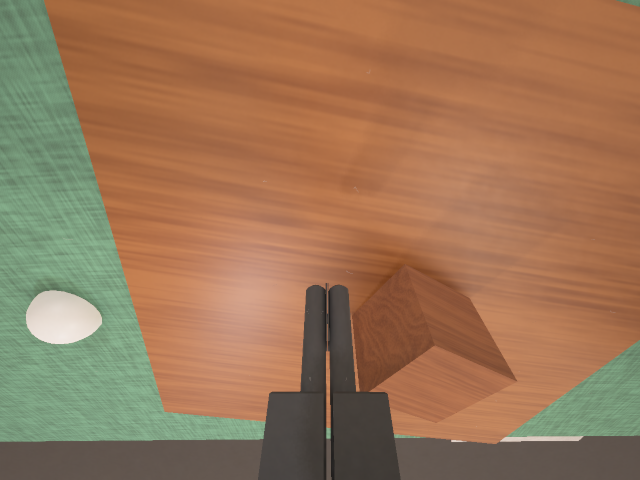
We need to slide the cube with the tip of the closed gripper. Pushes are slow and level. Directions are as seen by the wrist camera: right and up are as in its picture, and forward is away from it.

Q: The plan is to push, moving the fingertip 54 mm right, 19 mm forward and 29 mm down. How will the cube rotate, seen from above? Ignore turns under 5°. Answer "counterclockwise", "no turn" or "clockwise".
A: clockwise
